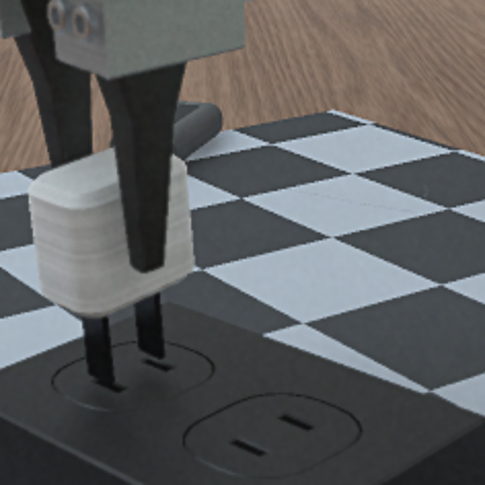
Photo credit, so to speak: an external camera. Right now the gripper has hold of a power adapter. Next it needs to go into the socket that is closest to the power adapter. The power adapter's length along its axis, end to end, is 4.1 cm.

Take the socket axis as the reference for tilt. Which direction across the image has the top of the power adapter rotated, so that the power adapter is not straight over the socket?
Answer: Left
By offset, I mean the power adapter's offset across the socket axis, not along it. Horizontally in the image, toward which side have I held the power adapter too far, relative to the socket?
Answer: The left.
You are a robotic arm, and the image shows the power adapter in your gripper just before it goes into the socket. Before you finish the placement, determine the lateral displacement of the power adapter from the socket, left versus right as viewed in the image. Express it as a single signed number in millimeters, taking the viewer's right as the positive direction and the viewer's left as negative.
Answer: -1.2 mm
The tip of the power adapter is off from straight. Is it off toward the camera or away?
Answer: away
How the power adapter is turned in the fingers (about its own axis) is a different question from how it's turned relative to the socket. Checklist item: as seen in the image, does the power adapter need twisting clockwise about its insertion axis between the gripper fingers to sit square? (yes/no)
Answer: Yes
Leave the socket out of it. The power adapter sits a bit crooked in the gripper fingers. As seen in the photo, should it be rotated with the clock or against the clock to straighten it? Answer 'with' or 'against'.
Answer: with
